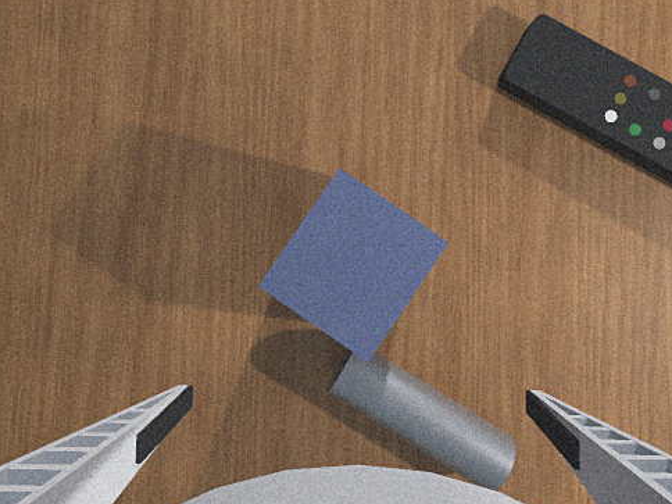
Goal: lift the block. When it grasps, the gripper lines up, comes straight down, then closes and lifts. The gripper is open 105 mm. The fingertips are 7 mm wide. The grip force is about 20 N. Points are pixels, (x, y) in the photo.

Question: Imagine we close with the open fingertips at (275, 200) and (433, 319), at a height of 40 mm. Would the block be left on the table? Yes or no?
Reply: No
